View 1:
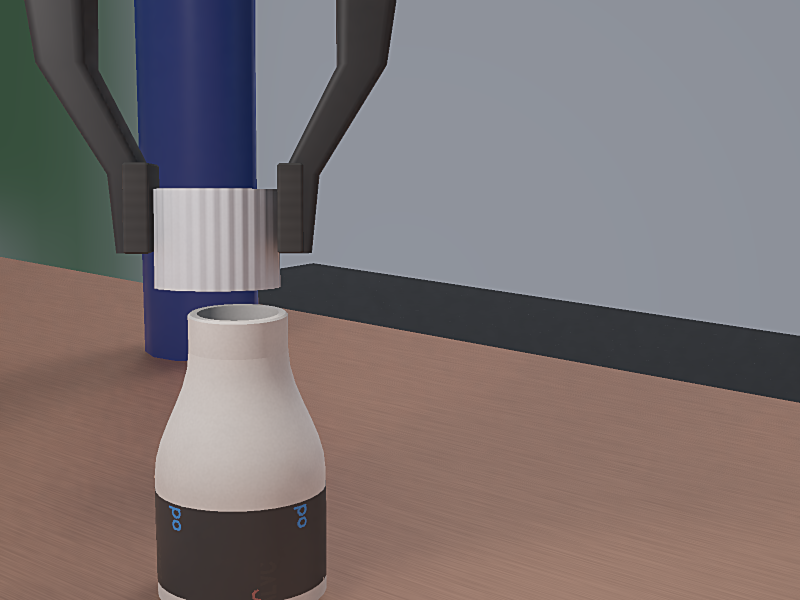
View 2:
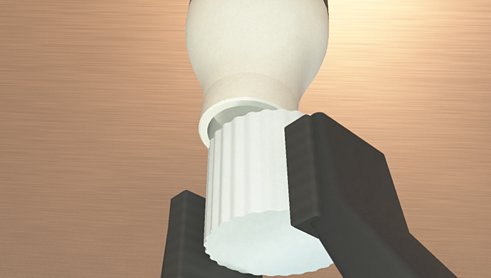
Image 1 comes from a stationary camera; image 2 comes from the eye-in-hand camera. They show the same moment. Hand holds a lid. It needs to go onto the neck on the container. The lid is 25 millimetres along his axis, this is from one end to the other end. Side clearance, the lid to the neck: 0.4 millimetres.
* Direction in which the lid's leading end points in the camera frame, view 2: [-0.01, -0.79, 0.61]
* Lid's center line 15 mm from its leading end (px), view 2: (276, 204)
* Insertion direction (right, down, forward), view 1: [0.00, 0.98, 0.19]
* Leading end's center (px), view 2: (273, 151)
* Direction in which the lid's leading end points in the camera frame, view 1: [0.00, 1.00, 0.08]

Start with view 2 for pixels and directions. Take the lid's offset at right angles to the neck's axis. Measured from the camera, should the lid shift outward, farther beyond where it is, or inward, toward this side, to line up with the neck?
Outward

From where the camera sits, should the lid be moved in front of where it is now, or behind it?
behind
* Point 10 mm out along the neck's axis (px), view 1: (237, 274)
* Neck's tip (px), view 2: (247, 134)
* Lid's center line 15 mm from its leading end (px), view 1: (217, 229)
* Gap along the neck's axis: 6.0 mm

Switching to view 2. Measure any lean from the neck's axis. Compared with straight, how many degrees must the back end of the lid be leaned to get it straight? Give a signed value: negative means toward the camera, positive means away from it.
-4°

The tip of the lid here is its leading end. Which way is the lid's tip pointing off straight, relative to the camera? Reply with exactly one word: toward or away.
toward
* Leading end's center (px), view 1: (217, 287)
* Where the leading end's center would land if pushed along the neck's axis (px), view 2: (274, 133)

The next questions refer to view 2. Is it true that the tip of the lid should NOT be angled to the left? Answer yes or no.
yes

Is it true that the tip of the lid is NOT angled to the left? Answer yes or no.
no
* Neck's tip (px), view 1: (237, 312)
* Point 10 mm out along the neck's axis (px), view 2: (245, 165)
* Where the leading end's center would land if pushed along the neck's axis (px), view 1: (218, 309)
